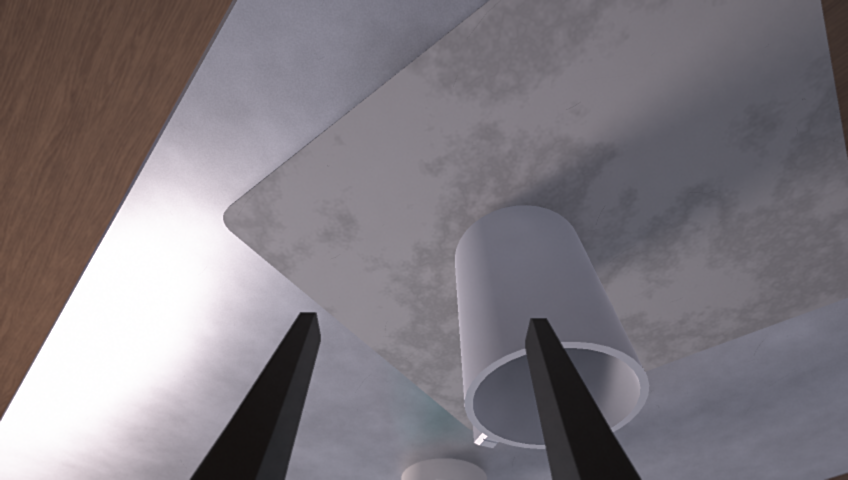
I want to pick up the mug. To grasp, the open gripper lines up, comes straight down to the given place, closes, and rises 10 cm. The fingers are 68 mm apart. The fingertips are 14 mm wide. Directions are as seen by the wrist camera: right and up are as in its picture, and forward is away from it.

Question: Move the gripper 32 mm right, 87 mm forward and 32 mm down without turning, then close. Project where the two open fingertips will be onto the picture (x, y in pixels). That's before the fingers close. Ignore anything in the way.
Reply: [420, 352] and [547, 355]

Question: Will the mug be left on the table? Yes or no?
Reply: No

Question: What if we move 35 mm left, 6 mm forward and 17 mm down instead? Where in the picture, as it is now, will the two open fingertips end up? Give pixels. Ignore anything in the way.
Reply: [221, 370] and [421, 376]

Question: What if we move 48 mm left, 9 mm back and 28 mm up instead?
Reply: [155, 238] and [378, 244]

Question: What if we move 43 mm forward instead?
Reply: [344, 304] and [502, 308]

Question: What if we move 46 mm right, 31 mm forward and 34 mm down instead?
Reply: [454, 394] and [624, 398]

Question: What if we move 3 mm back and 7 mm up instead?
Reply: [316, 304] and [529, 309]

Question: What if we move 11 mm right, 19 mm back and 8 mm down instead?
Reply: [340, 366] and [582, 372]

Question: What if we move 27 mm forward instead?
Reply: [336, 310] and [510, 314]

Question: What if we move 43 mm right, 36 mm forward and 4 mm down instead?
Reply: [445, 316] and [609, 320]
